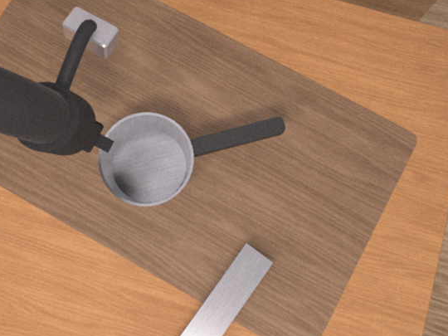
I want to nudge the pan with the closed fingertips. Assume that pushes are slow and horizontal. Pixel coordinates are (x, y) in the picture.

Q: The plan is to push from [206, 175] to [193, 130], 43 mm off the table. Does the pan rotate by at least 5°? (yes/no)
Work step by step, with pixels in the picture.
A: In the picture, it goes mostly up.
The center of mass is at [154, 161].
The push's line passes right of the center of mass.
Pushing up, right of the center of mass, turns it counterclockwise.
Answer: yes
